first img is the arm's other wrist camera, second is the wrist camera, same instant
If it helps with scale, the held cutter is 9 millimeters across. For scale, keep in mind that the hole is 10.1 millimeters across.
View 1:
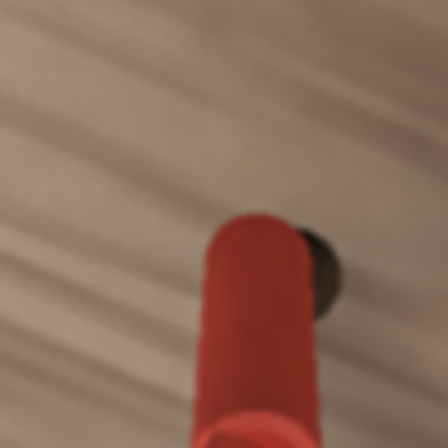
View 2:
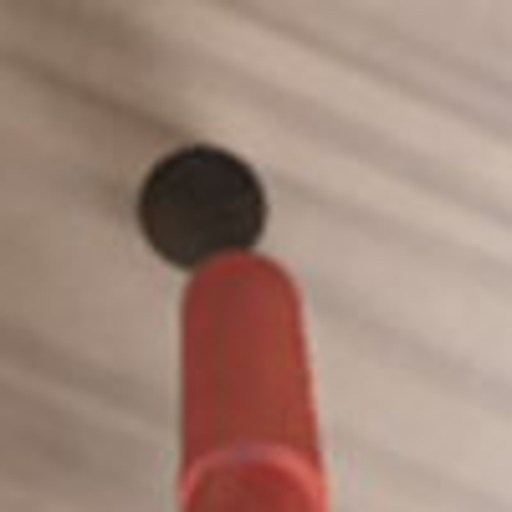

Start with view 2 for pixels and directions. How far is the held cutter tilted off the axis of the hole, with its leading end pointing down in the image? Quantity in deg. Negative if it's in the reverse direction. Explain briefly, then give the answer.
Leading end at (240, 306)
30 mm back along its center line: (249, 448)
If it were straight, that would be at (234, 436)
The difference has a component of 11.5 px down in the image
At about 14.97 px/mm, that's 11.5 / 14.97 = 0.8 mm
Its tail end leans asin(0.8 / 30) = 2° that way, so its leading end points up in the image
=> -2

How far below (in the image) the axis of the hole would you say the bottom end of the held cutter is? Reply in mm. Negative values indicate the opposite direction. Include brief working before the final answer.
Leading end at (240, 306), hole at (202, 210)
Gap along the axis ≈ 8.5 mm
Pushed straight in, it lands at (241, 276)
Its miss has a component of 66.0 px down in the image
Scale that way ≈ 12.77 px/mm
Offset = 66.0 / 12.77 = 5.2 mm
=> 5.2

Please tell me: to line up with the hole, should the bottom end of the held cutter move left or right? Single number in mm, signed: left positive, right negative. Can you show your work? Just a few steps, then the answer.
Leading end at (240, 306), hole at (202, 210)
Gap along the axis ≈ 8.5 mm
Pushed straight in, it lands at (241, 276)
Its miss has a component of 39.0 px right
Scale that way ≈ 13.06 px/mm
Offset = 39.0 / 13.06 = 3.0 mm
=> 3.0
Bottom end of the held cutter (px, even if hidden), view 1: (257, 259)
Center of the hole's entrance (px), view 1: (286, 278)
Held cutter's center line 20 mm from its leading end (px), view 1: (256, 351)
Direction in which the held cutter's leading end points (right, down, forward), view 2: [-0.03, -0.41, 0.91]
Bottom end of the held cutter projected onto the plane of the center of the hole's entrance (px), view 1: (254, 224)
